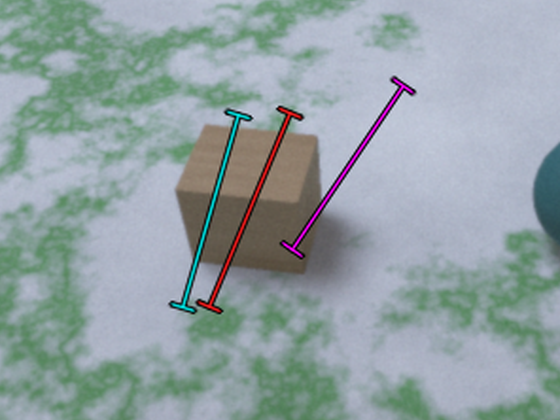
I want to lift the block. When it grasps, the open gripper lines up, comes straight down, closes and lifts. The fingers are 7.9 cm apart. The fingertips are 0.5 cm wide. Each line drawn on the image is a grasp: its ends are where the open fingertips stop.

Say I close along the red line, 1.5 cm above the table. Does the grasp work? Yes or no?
Yes
